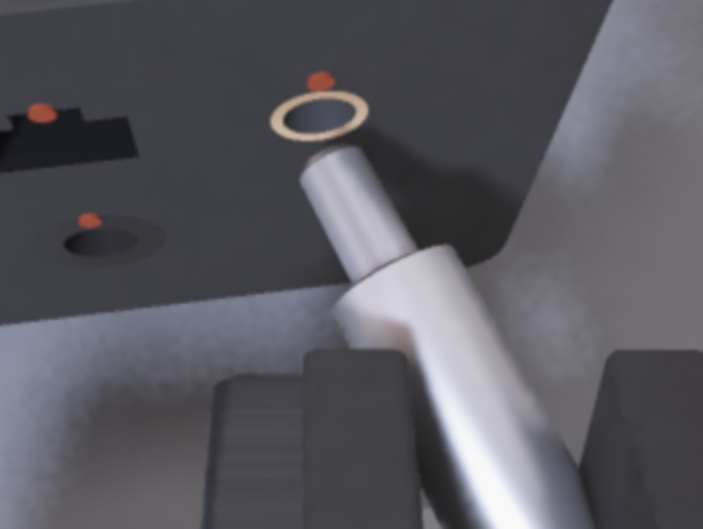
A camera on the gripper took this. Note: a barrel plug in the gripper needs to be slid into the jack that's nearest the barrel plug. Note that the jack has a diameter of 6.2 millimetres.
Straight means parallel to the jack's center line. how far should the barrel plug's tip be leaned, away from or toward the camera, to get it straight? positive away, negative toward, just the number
+5.6°
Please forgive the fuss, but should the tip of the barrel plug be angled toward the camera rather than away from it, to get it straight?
No
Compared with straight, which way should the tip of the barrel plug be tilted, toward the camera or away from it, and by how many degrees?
Away from the camera, 5.6°
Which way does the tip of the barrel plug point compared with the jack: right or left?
Left
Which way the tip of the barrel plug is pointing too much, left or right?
It points too much to the left.
